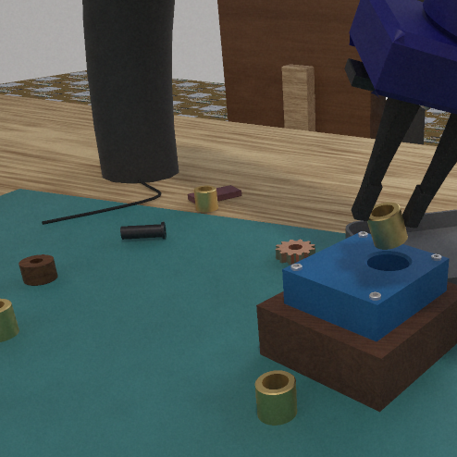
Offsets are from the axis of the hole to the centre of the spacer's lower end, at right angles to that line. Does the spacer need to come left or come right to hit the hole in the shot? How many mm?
Left, 1 mm

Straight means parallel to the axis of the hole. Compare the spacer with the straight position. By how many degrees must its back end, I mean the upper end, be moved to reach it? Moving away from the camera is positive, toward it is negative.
+8.0°

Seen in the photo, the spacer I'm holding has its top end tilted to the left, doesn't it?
Yes
